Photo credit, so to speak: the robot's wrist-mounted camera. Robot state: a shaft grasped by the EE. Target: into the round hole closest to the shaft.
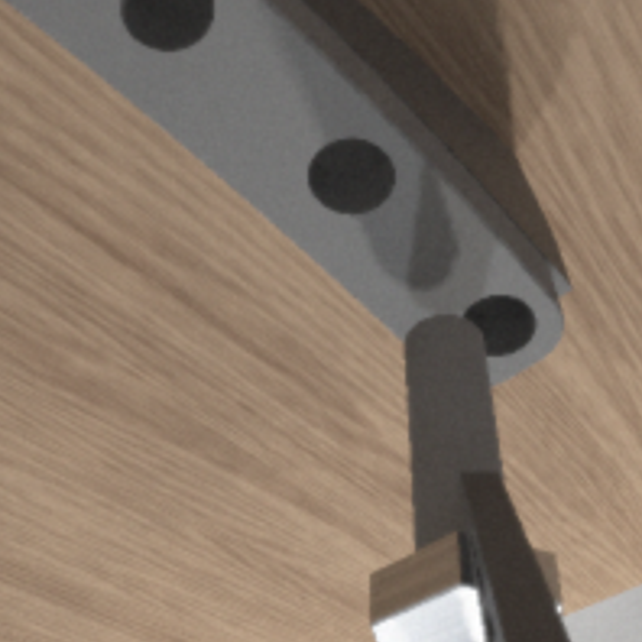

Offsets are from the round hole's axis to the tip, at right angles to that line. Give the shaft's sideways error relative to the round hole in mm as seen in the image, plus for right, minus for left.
-11.9 mm
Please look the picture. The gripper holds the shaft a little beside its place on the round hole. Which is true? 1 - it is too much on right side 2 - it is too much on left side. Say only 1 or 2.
2
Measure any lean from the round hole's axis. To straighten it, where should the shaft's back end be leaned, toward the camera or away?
It should be leaned toward the camera.
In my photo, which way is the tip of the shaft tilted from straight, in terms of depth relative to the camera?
Toward the camera
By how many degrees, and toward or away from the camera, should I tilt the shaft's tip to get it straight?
3 degrees, away from the camera.
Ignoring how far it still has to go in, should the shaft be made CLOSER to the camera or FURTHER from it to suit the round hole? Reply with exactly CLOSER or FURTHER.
FURTHER
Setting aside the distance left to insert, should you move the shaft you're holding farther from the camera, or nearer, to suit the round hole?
Farther
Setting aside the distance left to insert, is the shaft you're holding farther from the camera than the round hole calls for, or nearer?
Nearer
